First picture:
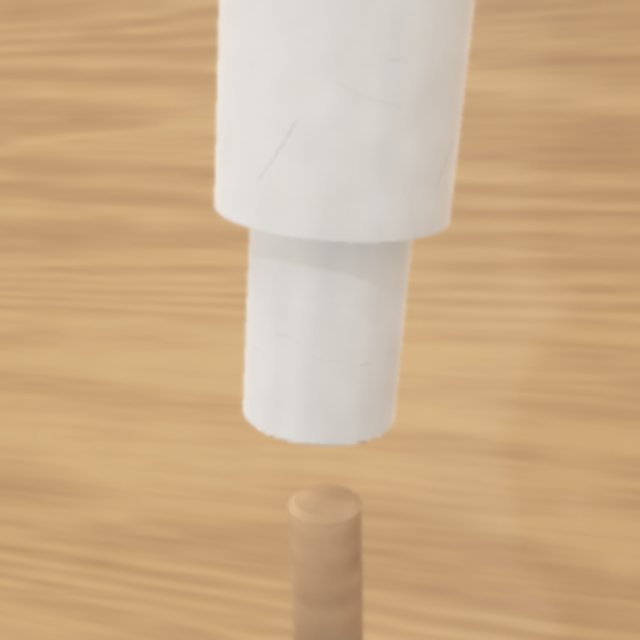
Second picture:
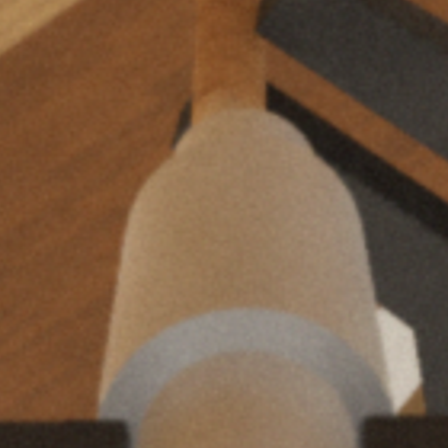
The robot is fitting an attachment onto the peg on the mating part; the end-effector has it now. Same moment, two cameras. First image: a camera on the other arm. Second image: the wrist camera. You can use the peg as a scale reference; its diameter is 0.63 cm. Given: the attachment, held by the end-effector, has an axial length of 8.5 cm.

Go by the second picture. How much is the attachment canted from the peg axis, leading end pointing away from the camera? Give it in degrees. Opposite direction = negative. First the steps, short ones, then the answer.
Leading end at (243, 179)
30 mm back along its center line: (244, 316)
If it were straight, that would be at (246, 360)
The difference has a component of 42.7 px closer to the camera
At about 13.43 px/mm, that's 42.7 / 13.43 = 3.2 mm
Its back end leans asin(3.2 / 30) = 6° that way, so its leading end points farther from the camera
Final answer: 6
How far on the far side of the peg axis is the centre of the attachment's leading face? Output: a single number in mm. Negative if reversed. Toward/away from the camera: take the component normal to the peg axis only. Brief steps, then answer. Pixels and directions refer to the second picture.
The second picture: leading end at (243, 179), peg at (229, 125)
The first picture: leading end at (318, 416), peg at (324, 499)
Let g be the gap along the axis, d the offset away from the second picture's camera, and s the offset to the right in the second picture
s ≈ 1.1 mm
In the second picture it looks 4.3 mm out along the axis: 0.38 g + 0.93 d - 0.01 s = 4.3
In the first picture it looks 6.6 mm out along the axis: 0.86 g - 0.28 d - 0.42 s = 6.6
Solving: g = 8.6 mm, d = 1.1 mm
Final answer: 1.1
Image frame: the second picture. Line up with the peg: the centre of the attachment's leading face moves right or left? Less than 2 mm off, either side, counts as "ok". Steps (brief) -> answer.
Leading end at (243, 179), peg at (229, 125)
Gap along the axis ≈ 8.6 mm
Pushed straight on, it lands at (242, 138)
Its miss has a component of 13.2 px right
Scale that way ≈ 11.88 px/mm
Offset = 13.2 / 11.88 = 1.1 mm
Final answer: ok
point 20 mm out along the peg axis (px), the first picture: (319, 272)
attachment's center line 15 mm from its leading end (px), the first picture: (331, 229)
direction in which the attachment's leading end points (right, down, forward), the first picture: [-0.07, 0.89, 0.45]
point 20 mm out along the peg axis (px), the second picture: (229, 226)
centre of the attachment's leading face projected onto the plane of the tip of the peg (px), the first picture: (321, 508)
